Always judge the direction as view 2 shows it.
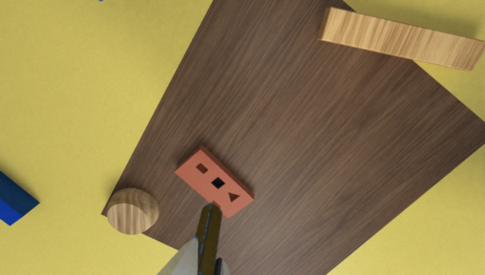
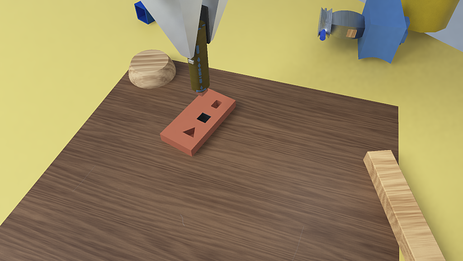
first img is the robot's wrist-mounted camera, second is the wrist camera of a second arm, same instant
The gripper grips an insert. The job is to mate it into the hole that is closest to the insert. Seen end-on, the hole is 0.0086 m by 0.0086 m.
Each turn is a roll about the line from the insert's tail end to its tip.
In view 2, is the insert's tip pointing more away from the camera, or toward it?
away
